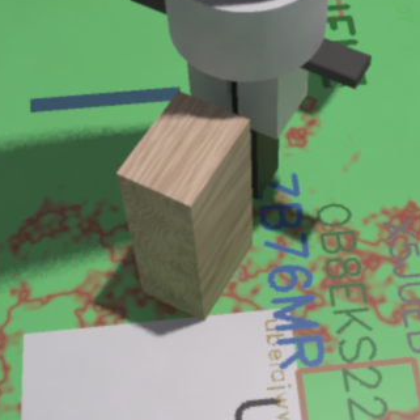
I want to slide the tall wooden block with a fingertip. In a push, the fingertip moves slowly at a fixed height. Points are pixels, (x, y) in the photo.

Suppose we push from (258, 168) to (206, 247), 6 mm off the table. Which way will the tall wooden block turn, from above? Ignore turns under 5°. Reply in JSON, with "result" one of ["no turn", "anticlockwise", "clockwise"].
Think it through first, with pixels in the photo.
In the photo, it goes mostly down.
The center of mass is at (192, 212). Projected to the push's height, it's at (198, 260).
The push's line passes through the center of mass.
Pushing down, through the center of mass, slides it with almost no turn.
Answer: {"result": "no turn"}
